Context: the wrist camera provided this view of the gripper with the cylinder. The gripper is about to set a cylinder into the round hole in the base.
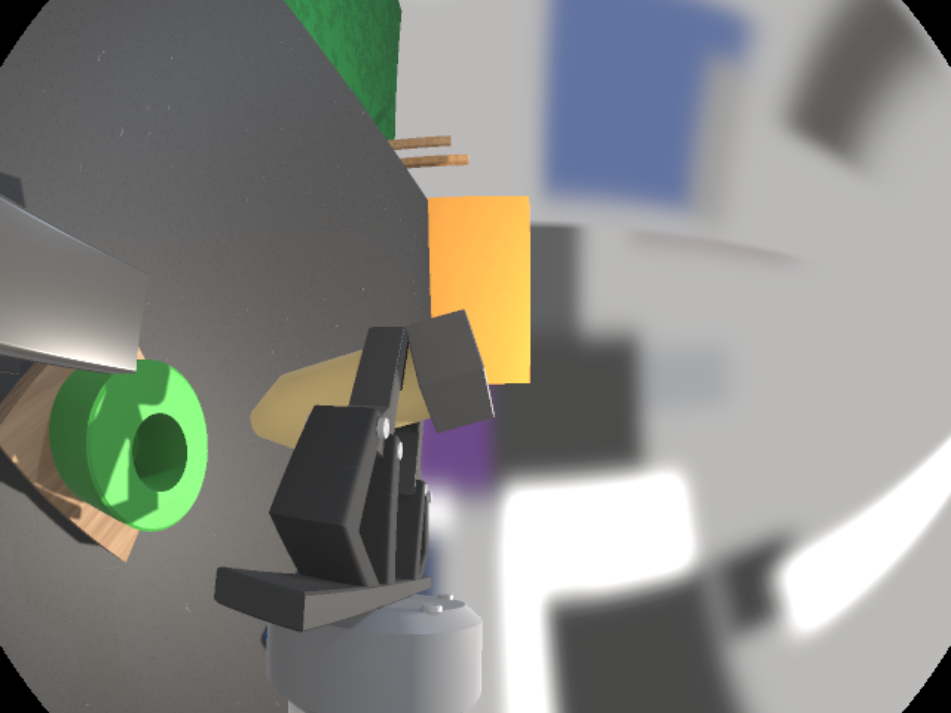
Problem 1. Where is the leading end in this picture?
[258, 422]
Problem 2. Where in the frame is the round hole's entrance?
[161, 452]
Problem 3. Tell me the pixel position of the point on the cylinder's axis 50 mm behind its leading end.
[369, 391]
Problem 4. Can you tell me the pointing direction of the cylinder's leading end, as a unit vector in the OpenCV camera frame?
[-0.96, 0.28, -0.08]
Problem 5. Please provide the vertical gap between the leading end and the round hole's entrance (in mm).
43.1 mm
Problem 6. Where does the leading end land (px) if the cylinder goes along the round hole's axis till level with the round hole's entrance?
[189, 416]
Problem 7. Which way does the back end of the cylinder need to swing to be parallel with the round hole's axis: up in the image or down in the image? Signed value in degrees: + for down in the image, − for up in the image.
16
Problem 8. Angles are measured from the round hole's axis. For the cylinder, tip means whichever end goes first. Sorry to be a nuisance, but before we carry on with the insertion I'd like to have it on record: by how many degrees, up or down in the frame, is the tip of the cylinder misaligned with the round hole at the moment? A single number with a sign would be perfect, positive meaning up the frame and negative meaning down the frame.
-16°
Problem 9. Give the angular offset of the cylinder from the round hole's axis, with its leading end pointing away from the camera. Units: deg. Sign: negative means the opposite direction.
-1
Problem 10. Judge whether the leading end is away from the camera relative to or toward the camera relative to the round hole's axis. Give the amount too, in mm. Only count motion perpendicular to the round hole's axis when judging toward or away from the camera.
away, 16.6 mm
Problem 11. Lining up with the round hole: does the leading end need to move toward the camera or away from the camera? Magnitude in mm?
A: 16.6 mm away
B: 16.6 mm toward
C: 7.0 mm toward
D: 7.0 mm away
B
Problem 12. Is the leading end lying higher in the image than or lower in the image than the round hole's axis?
higher
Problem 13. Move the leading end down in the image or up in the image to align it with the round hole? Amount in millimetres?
down, 17.6 mm
